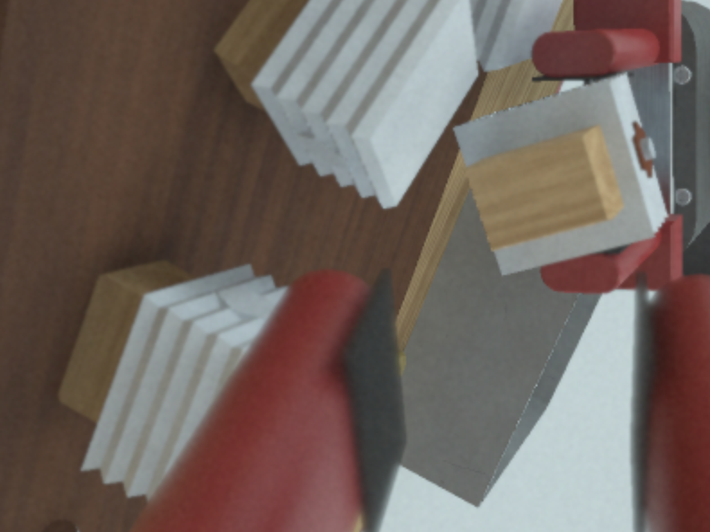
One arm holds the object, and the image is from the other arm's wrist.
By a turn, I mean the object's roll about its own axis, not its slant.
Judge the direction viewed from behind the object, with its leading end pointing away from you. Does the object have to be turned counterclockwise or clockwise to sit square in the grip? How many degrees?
counterclockwise, 15.3 deg
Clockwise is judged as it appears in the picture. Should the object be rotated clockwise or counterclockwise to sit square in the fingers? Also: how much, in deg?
clockwise, 15.3 deg
